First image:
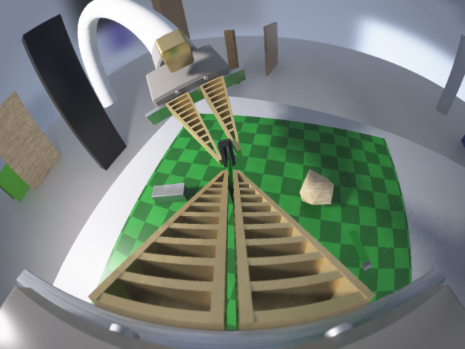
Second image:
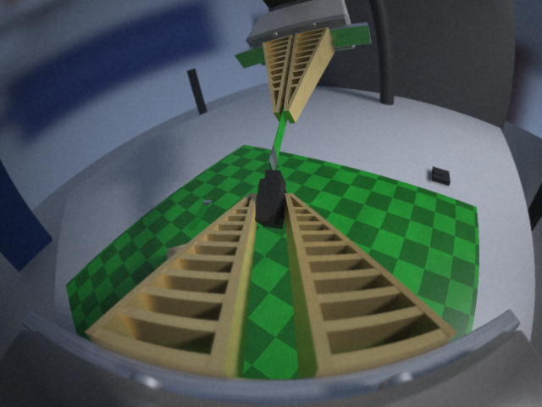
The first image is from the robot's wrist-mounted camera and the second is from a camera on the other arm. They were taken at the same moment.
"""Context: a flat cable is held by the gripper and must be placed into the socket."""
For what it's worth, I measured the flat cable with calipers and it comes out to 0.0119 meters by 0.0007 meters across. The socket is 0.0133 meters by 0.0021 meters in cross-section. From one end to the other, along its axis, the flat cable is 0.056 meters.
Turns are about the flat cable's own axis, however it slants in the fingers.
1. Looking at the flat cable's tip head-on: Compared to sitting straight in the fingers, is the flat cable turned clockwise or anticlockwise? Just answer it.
Clockwise
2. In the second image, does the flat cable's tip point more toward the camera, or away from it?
Toward
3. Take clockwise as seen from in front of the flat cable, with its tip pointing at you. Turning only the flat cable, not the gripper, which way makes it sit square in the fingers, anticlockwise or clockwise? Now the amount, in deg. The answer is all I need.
Anticlockwise, 13°
